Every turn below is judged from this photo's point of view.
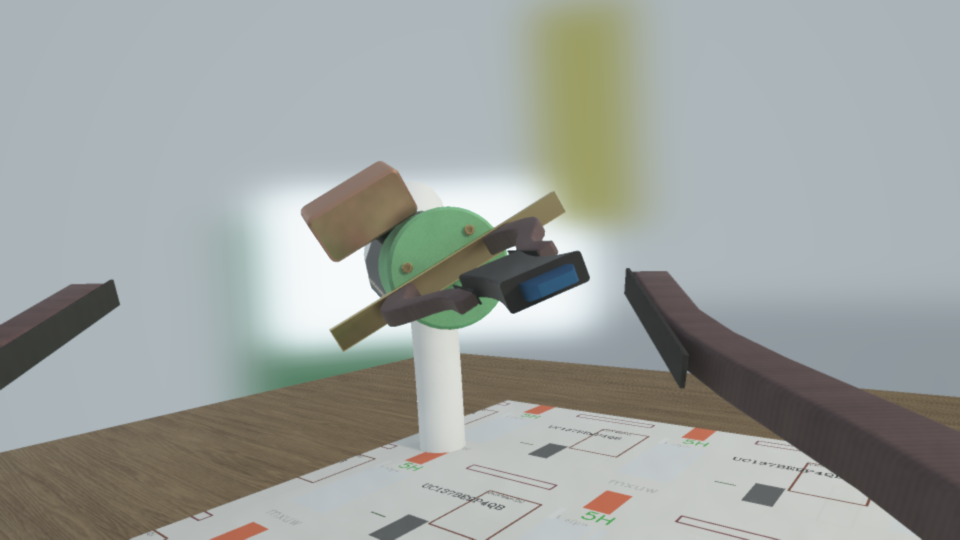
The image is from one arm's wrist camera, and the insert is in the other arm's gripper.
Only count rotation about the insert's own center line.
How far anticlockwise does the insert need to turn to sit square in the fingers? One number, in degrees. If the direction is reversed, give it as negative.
10
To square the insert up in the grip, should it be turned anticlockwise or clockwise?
anticlockwise
